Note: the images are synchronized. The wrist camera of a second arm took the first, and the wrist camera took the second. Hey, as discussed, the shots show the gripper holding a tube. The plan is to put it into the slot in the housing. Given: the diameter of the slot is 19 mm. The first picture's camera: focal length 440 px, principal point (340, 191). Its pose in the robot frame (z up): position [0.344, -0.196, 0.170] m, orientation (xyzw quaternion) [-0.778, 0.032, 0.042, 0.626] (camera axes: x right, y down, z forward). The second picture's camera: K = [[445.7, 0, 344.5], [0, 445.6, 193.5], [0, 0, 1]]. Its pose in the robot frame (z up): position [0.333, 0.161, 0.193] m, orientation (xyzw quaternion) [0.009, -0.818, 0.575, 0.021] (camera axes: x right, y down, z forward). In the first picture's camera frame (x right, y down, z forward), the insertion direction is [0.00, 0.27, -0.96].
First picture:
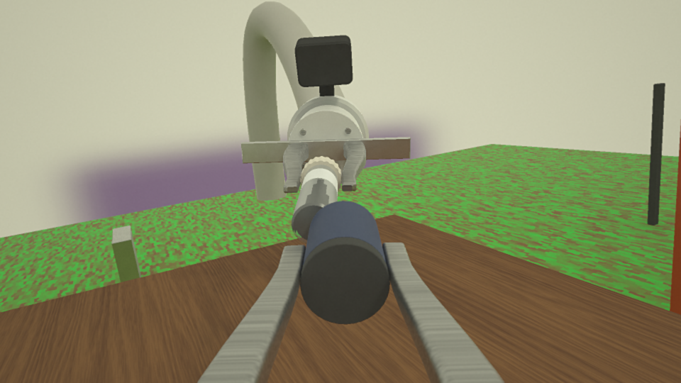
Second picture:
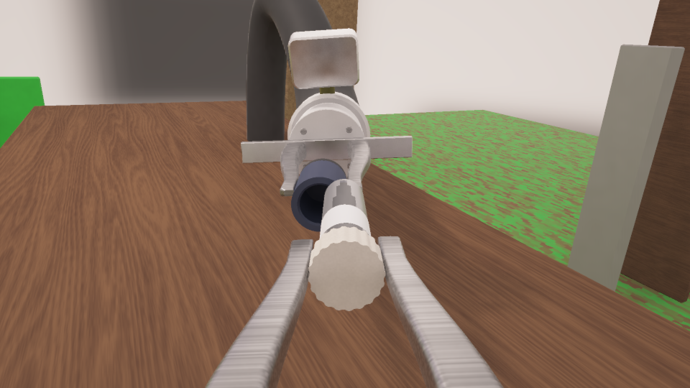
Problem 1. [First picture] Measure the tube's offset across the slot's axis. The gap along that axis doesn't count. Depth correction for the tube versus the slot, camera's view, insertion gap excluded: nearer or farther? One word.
farther
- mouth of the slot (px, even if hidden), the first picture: (343, 233)
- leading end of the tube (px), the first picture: (314, 225)
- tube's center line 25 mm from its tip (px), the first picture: (317, 205)
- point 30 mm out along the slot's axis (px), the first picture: (342, 209)
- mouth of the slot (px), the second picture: (319, 204)
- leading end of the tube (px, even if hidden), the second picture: (343, 197)
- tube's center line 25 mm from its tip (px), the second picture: (344, 214)
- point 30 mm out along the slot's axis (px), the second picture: (316, 227)
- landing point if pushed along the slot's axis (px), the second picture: (343, 196)
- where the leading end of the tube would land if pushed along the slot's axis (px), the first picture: (314, 226)
